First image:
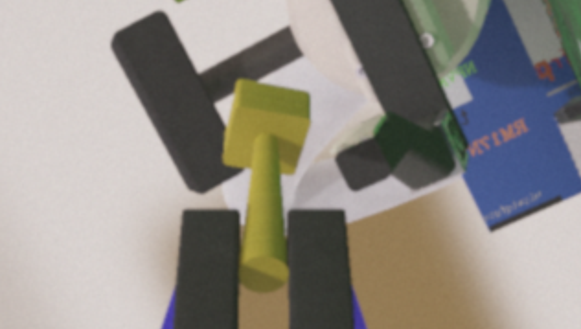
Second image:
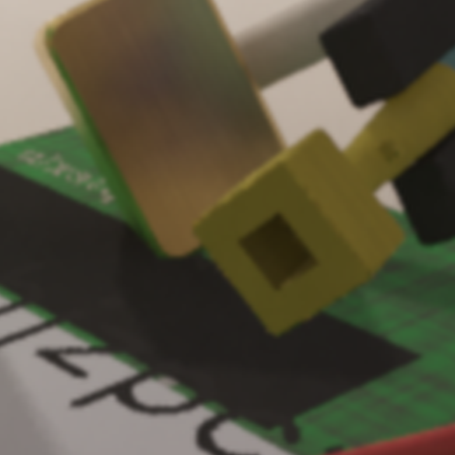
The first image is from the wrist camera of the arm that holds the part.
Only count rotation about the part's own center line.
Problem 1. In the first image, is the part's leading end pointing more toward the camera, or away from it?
Away
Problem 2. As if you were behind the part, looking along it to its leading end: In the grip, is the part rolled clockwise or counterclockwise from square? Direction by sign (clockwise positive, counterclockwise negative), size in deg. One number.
12
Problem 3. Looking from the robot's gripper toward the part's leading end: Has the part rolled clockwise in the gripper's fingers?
Yes
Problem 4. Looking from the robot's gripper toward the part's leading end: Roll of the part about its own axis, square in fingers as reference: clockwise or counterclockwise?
Clockwise
